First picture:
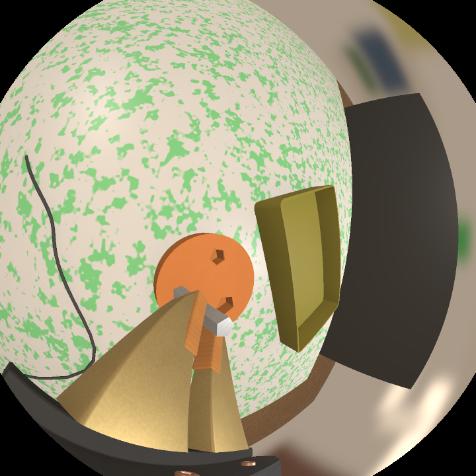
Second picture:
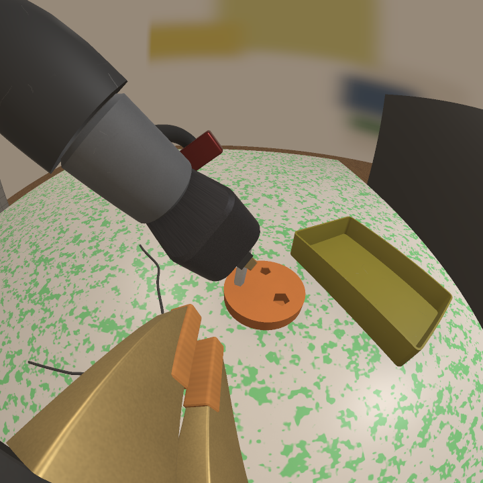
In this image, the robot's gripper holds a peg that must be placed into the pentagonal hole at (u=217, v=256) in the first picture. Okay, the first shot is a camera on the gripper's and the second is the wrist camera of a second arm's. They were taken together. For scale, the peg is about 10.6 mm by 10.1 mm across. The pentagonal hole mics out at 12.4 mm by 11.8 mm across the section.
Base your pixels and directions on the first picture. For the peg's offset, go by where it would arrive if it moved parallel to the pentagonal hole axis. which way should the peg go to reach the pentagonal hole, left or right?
right
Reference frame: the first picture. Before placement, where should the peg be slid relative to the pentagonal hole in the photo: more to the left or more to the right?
It should be slid more to the right.
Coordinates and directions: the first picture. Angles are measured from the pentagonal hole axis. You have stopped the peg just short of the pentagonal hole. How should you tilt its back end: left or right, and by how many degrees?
Left, 7°
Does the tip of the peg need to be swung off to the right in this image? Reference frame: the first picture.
Yes.
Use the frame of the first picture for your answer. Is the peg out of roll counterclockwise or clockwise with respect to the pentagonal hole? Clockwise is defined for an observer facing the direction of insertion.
counterclockwise
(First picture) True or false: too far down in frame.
True
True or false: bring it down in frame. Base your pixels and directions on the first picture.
False
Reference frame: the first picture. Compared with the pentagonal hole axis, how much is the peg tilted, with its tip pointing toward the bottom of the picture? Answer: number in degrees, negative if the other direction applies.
1
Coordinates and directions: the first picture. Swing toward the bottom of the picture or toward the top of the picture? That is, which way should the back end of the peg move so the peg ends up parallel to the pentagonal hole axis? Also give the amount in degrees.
1 deg down
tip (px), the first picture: (179, 293)
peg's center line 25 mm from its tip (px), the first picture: (196, 307)
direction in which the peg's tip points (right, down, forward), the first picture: [-0.66, -0.05, 0.75]
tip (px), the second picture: (238, 282)
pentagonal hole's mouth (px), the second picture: (265, 270)
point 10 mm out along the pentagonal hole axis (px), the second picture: (266, 264)
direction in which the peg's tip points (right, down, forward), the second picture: [-0.15, 0.83, 0.54]
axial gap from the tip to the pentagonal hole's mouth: 6.9 mm
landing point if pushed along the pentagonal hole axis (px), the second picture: (238, 287)
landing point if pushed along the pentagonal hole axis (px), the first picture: (176, 289)
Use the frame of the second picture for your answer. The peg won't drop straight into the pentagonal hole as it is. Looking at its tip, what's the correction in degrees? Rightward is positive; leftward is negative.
+6°
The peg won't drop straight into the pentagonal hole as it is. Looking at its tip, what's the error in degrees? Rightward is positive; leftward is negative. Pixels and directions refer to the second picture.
-6°
